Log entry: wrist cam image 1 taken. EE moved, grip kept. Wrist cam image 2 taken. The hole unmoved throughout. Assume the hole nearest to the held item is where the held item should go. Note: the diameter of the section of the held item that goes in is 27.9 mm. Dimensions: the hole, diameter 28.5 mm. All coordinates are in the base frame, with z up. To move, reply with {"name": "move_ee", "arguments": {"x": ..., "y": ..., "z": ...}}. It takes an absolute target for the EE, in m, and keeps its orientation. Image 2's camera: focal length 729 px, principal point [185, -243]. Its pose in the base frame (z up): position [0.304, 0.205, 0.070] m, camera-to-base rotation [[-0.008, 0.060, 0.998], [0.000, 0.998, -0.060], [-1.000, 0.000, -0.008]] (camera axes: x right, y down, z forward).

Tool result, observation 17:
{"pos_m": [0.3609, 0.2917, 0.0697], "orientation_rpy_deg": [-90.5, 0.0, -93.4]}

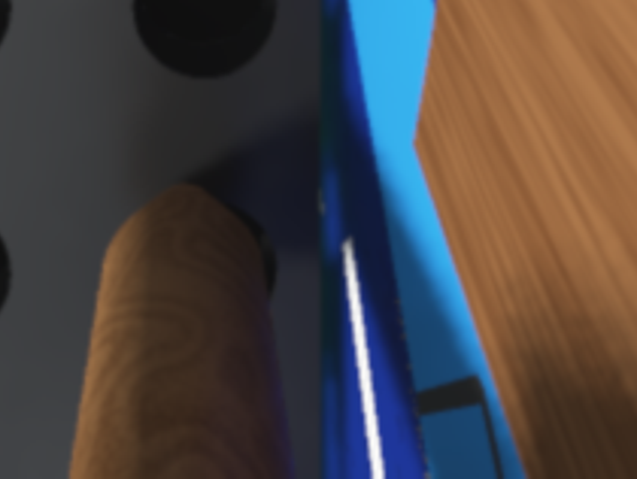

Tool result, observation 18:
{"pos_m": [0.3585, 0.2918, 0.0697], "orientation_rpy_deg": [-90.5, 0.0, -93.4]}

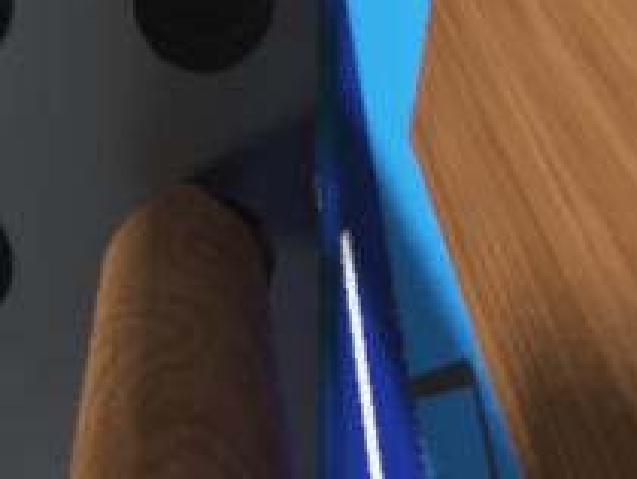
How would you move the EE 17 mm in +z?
{"name": "move_ee", "arguments": {"x": 0.3585, "y": 0.2918, "z": 0.0867}}
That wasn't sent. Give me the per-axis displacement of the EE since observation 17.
[-0.0024, 0.0001, 0.0000]
